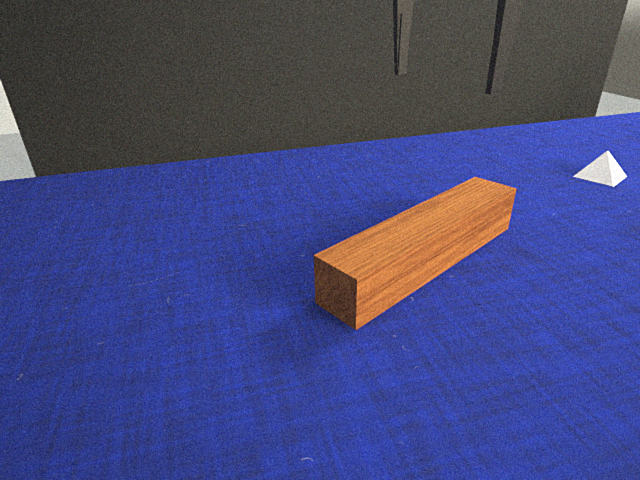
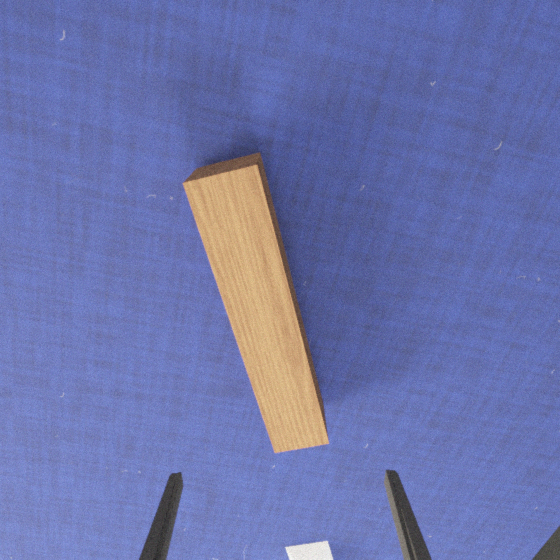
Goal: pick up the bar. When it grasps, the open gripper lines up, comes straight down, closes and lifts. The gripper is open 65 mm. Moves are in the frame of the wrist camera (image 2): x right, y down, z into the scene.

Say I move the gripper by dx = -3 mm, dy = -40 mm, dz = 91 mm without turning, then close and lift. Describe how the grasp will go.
It's held firmly, and lifts cleanly.

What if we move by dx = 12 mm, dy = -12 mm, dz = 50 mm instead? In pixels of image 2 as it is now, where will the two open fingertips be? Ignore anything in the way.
[235, 396] and [382, 394]

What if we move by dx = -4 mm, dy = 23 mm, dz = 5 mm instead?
[175, 538] and [369, 536]

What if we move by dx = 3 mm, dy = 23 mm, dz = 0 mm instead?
[191, 551] and [393, 548]

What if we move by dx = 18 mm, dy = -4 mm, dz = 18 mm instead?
[243, 444] and [420, 442]
